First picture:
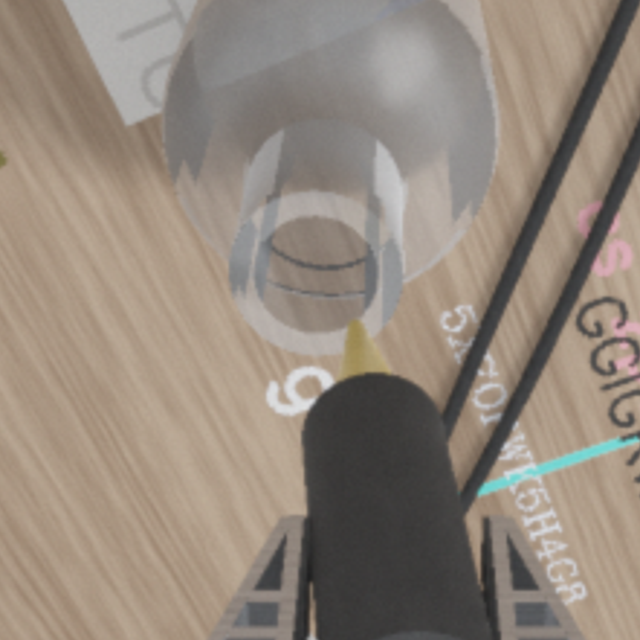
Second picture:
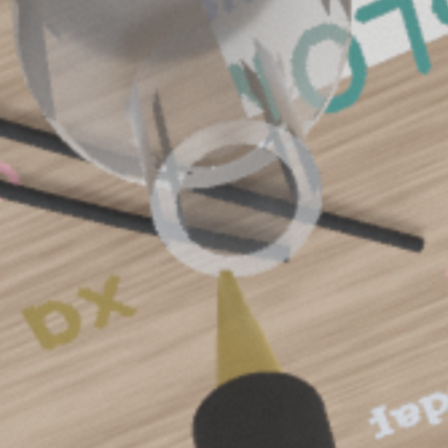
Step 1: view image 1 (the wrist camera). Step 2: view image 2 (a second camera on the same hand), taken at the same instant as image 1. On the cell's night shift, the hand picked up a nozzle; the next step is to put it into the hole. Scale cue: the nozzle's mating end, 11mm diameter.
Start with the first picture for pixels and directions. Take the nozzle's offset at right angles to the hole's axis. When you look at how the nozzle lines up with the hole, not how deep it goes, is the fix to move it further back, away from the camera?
No
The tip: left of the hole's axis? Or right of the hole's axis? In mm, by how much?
6.0 mm right
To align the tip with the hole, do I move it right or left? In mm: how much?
6.0 mm left
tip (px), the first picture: (356, 326)
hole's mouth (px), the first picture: (316, 276)
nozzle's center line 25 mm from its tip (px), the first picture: (369, 416)
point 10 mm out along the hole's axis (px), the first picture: (312, 306)
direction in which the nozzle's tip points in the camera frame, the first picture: [-0.09, -0.58, 0.81]
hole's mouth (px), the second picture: (237, 201)
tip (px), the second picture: (225, 275)
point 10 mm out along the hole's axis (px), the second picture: (249, 239)
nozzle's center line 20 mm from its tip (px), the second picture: (247, 371)
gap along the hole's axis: 9.5 mm
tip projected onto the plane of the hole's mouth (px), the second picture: (215, 239)
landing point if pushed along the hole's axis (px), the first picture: (357, 296)
